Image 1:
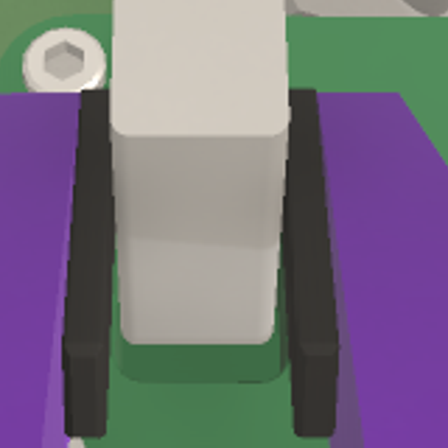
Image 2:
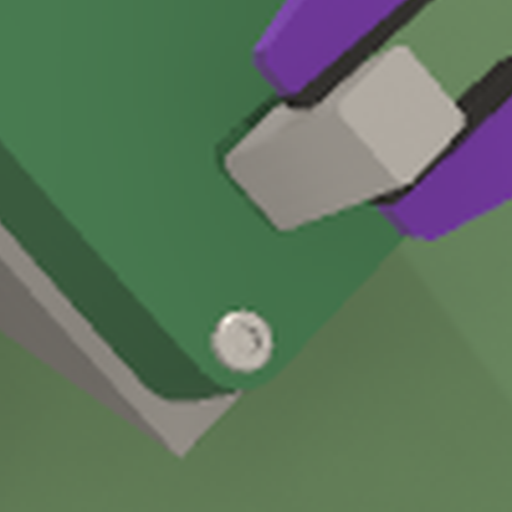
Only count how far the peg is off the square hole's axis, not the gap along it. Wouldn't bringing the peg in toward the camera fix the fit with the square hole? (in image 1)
Yes
